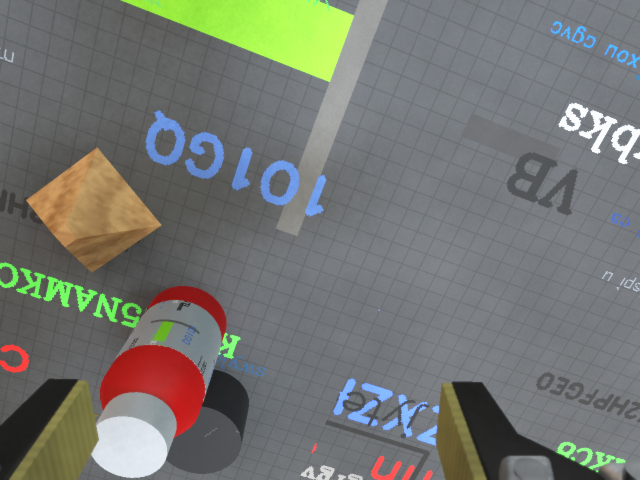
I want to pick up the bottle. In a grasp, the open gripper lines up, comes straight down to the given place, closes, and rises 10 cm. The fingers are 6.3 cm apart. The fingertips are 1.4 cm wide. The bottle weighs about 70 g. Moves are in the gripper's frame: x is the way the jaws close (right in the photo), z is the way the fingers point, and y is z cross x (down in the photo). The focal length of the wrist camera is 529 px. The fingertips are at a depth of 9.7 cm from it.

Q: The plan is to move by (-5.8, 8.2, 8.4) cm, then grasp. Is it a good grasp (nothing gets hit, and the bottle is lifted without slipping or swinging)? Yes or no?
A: Yes
